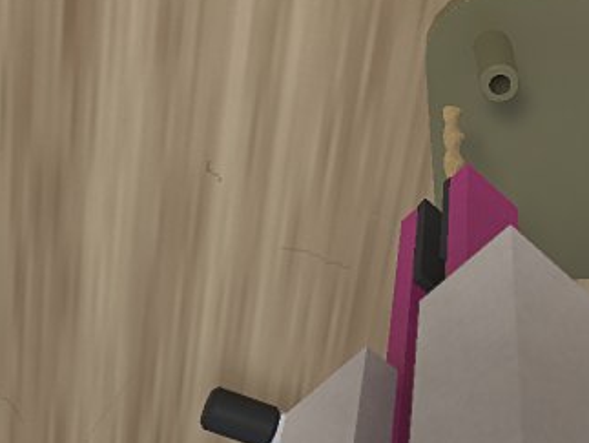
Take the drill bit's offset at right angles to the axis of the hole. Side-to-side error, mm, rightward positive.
-8.1 mm
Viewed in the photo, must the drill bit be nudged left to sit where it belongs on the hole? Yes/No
No
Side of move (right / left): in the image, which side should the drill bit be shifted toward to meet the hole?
Right
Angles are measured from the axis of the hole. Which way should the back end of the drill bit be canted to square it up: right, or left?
It should be canted right.
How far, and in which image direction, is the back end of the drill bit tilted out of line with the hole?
2° to the left
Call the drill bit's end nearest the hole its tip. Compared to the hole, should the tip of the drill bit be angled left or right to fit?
Left.
